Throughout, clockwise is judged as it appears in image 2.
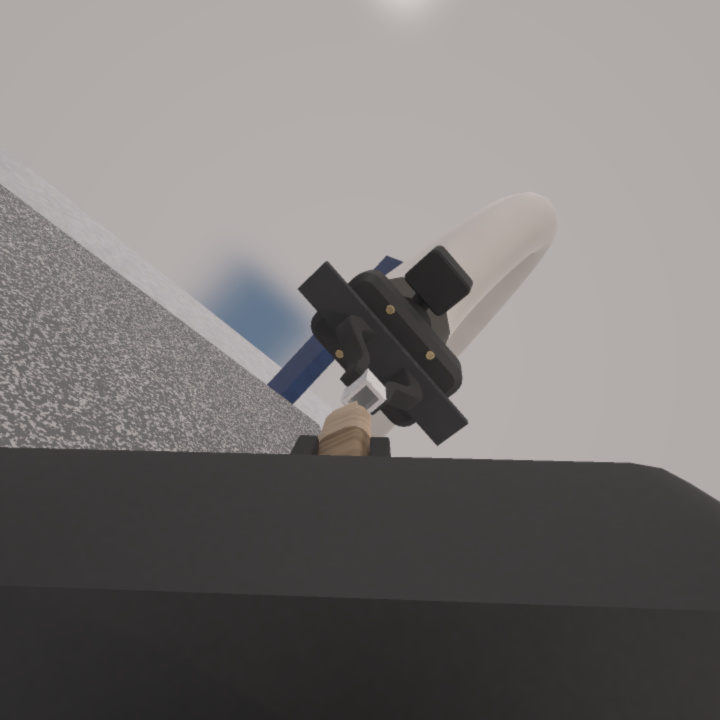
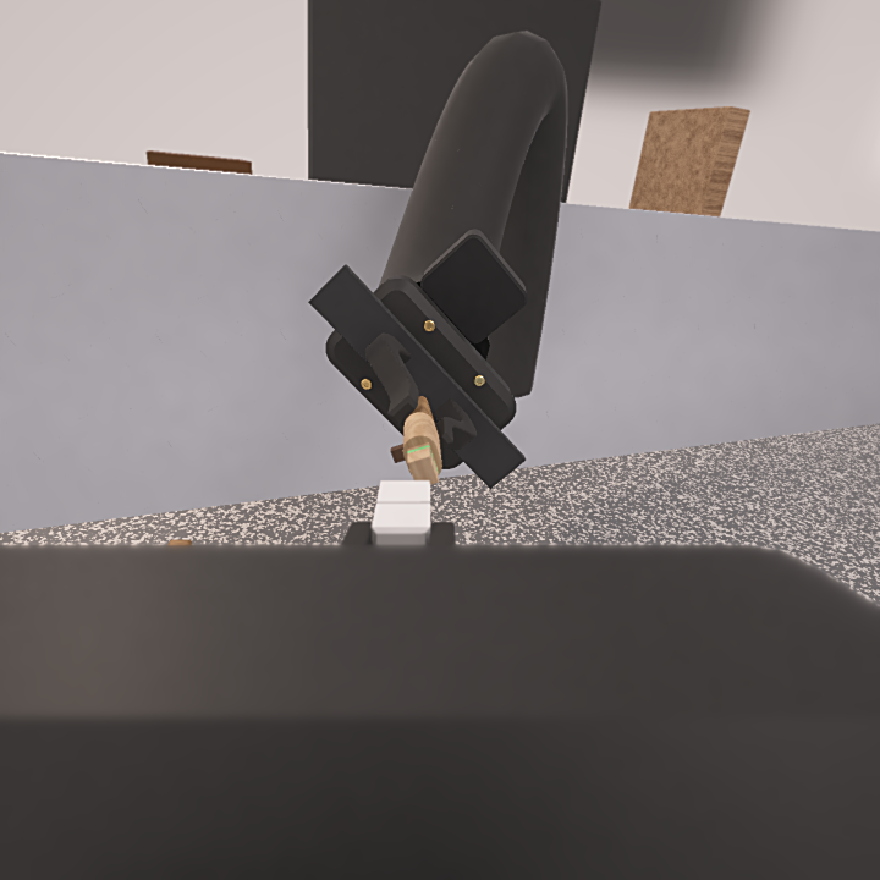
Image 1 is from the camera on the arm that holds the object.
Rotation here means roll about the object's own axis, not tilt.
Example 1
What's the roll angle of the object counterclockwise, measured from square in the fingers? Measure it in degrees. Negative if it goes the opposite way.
-25
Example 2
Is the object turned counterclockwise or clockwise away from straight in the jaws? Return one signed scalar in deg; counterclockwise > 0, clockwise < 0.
-25
